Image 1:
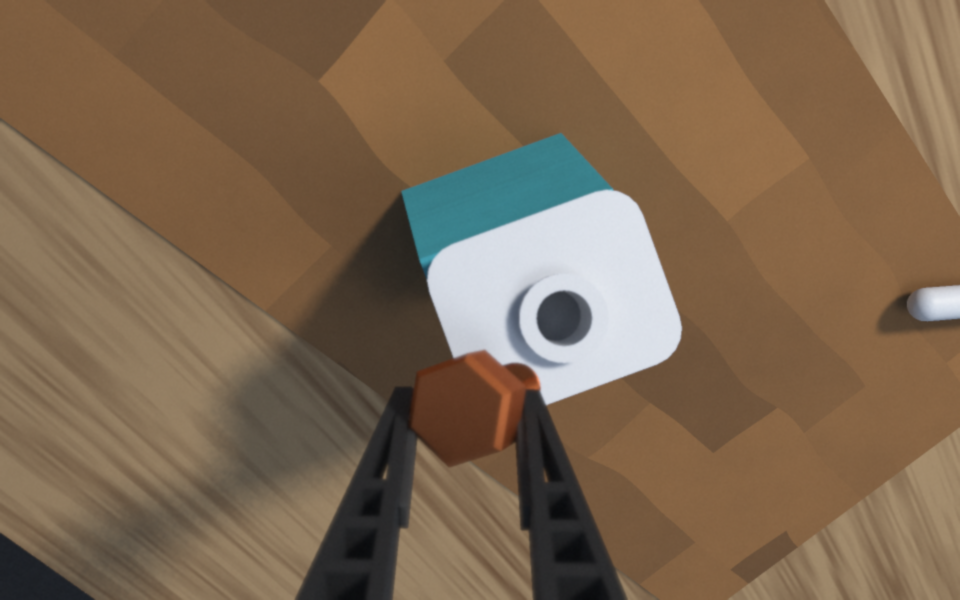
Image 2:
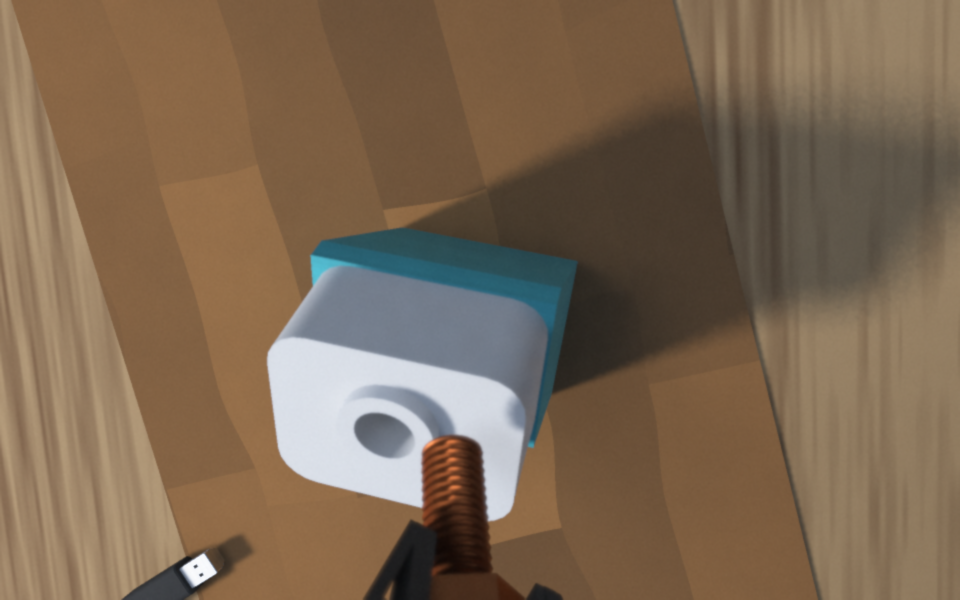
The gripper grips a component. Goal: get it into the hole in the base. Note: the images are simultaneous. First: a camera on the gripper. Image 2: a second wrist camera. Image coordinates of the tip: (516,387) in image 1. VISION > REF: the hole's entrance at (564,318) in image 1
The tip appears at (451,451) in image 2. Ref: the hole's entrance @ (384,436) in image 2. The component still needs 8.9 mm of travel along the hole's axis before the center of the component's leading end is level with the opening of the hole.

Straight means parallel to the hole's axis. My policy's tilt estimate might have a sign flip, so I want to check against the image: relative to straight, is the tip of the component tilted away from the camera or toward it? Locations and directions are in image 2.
The tip is tilted toward the camera.
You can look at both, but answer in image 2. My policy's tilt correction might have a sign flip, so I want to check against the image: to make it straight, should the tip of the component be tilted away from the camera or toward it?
The tip should be tilted away from the camera.
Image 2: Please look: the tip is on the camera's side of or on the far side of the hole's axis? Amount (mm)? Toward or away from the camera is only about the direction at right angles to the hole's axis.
14.1 mm to the camera's side
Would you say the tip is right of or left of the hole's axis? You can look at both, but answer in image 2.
right
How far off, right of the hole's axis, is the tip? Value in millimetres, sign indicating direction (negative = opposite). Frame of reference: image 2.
13.6
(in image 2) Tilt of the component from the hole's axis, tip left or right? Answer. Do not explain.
left
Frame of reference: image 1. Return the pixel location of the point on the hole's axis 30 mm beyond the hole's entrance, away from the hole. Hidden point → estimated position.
(581,324)
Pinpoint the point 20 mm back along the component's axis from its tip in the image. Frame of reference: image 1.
(490,397)
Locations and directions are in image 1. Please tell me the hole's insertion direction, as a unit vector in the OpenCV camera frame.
[-0.01, -0.02, 1.00]
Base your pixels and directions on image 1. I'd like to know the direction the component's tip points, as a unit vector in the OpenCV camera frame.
[0.32, -0.01, 0.95]
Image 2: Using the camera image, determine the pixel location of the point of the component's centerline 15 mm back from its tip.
(455,522)
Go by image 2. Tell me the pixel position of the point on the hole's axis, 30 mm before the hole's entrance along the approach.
(330,555)
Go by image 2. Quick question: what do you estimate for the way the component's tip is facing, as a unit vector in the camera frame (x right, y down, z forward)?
[-0.07, -0.71, 0.70]
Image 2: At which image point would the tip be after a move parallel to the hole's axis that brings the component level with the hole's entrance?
(463,418)
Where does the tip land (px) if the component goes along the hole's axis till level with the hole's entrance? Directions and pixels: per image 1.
(514,382)
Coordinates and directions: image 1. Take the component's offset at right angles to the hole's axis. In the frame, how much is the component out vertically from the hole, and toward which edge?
15.6 mm, toward the bottom edge
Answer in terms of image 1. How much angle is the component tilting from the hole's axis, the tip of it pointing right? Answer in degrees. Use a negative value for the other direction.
19
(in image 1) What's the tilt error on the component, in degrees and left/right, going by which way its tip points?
19° right
